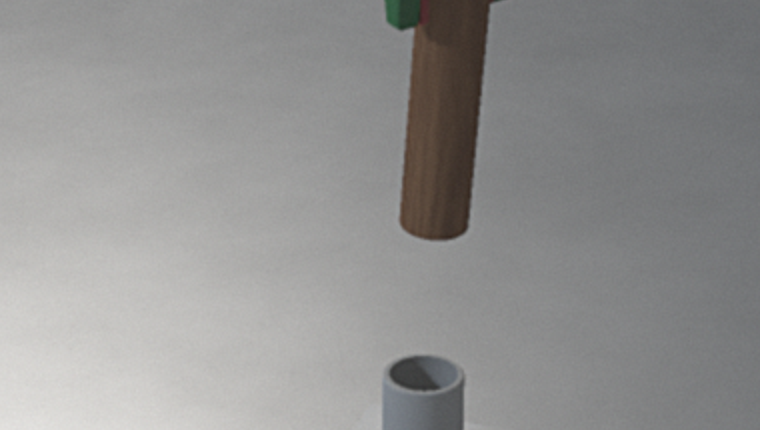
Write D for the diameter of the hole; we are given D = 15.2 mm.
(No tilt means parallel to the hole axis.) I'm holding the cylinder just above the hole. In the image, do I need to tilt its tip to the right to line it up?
Yes

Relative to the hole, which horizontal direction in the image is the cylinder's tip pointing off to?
Left

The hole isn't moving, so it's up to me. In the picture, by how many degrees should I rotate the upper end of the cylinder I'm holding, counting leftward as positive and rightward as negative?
4°

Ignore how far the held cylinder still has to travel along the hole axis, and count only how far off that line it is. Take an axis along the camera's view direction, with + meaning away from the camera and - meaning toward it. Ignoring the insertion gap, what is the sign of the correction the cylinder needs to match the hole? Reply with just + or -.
+

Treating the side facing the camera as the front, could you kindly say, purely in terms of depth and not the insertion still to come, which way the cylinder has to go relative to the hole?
Toward the back

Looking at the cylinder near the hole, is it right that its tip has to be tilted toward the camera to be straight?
Yes

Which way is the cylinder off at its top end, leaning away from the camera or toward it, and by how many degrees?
Toward the camera, 4°

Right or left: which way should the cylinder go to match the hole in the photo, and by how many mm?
Left, 1.8 mm

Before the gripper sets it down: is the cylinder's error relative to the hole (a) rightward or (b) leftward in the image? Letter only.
a
